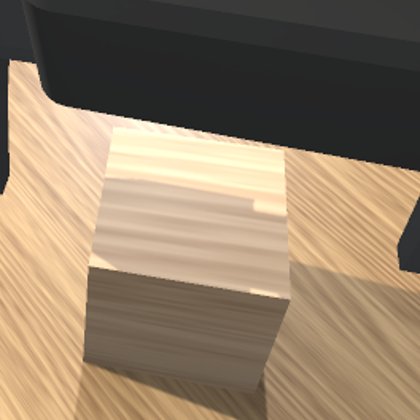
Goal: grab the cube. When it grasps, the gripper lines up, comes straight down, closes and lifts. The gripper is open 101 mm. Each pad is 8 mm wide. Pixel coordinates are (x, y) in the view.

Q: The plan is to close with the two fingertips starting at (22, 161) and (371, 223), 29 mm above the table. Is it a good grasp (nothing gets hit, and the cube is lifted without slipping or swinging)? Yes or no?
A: Yes
